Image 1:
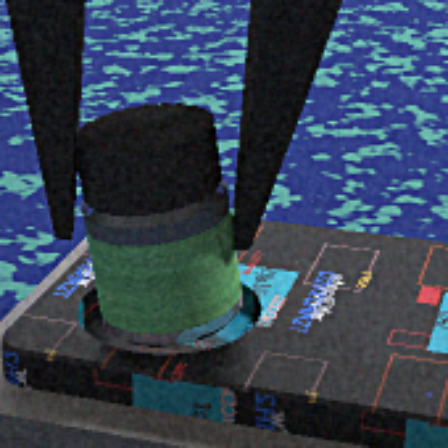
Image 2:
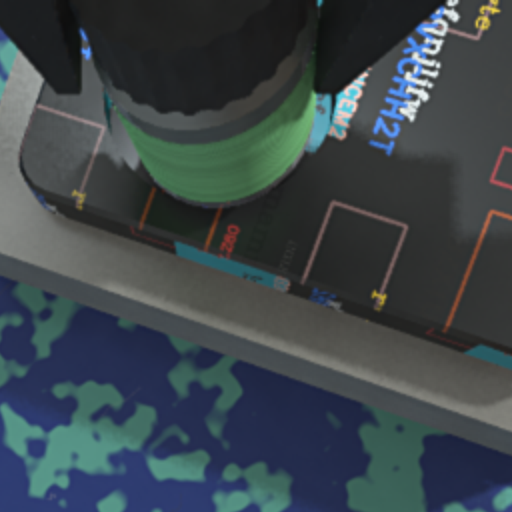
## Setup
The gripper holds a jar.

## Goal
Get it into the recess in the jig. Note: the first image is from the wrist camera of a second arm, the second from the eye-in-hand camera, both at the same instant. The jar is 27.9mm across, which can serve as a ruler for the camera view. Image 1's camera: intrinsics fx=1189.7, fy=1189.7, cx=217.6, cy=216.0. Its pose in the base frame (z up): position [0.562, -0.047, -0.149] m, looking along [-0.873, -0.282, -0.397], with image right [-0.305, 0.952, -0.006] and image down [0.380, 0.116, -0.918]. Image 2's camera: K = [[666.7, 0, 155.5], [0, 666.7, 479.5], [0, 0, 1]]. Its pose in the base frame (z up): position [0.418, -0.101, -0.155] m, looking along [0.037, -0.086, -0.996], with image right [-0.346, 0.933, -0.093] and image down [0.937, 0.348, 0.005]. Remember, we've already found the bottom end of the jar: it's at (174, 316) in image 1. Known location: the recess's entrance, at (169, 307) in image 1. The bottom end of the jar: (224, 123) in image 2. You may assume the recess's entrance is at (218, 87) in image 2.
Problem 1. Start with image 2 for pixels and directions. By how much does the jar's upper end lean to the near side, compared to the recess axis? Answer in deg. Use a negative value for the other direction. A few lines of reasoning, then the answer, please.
If it were straight, the jar would be seen about 28° from end-on
It's seen about 28° from end-on
Its upper end leans 28 - 28 = 0°
Answer: 0
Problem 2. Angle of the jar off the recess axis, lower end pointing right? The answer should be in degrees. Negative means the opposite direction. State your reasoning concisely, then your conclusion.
Lower end at (224, 123)
20 mm back along its center line: (206, 44)
If it were straight, that would be at (225, 41)
The difference has a component of 19.2 px left
At about 7.84 px/mm, that's 19.2 / 7.84 = 2.4 mm
Its upper end leans asin(2.4 / 20) = 7° that way, so its lower end points right
Answer: 7
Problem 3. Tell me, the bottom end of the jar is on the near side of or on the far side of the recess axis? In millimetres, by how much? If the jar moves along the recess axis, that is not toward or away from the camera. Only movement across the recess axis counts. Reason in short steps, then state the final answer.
Image 2: lower end at (224, 123), recess at (218, 87)
Image 1: lower end at (174, 316), recess at (169, 307)
Let g be the gap along the axis, d the offset away from image 2's camera, and s the offset to the right in image 2
s ≈ 0.9 mm
In image 2 it looks -5.0 mm out along the axis: 0.5 g + 0.86 d - 0.01 s = -5.0
In image 1 it looks -1.7 mm out along the axis: 0.88 g + 0.47 d - 0.01 s = -1.7
Solving: g = 1.7 mm, d = -6.8 mm
Answer: Near side, 6.8 mm
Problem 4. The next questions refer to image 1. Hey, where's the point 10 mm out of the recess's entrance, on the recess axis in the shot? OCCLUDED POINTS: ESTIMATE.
(168, 263)
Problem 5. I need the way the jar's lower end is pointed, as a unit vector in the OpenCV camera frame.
[0.13, 0.91, 0.40]
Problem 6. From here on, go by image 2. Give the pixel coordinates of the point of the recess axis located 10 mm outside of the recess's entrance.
(218, 47)
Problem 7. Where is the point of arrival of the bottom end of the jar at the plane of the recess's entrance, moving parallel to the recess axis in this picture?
(224, 129)
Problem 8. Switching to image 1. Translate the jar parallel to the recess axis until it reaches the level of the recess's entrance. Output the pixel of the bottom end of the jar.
(174, 323)
